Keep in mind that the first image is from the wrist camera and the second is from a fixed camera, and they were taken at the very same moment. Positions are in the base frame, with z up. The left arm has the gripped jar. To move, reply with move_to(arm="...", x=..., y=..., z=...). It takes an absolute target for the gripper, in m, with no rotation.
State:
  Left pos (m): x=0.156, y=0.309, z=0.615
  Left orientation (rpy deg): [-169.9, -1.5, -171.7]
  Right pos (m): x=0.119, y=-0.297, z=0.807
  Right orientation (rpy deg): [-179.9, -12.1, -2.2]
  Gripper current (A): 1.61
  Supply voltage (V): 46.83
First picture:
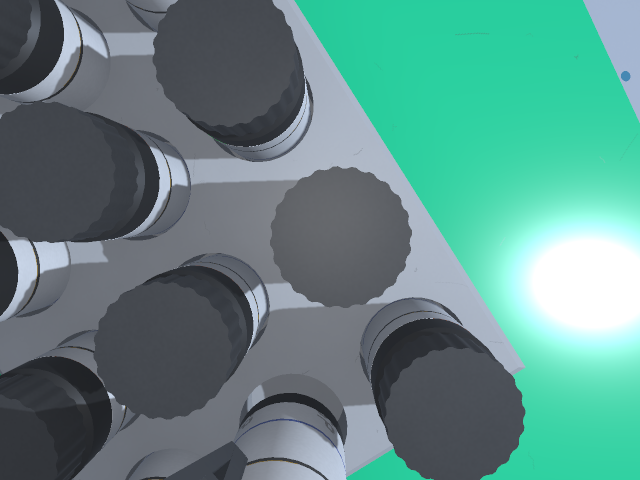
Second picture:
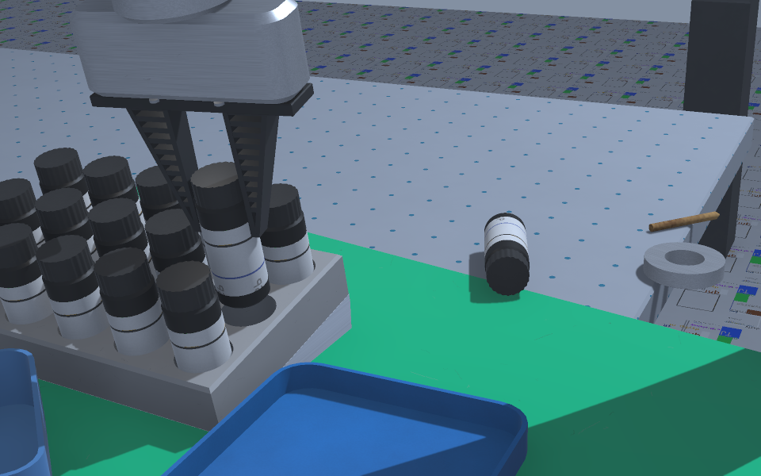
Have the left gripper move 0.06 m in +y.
move_to(arm="left", x=0.156, y=0.369, z=0.615)
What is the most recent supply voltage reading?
46.83 V
